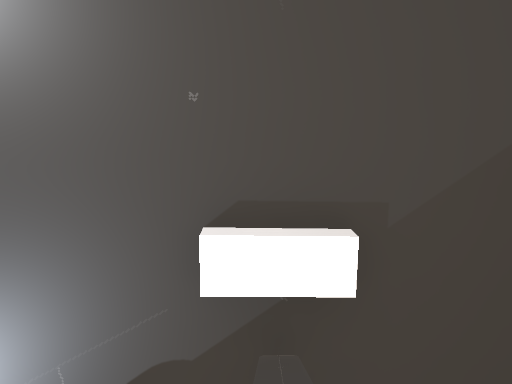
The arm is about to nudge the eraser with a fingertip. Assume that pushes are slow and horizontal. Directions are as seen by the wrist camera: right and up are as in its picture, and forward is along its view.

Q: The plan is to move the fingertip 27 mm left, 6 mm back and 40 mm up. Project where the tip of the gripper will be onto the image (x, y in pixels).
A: (196, 245)

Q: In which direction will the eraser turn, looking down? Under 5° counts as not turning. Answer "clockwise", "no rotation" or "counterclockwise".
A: clockwise
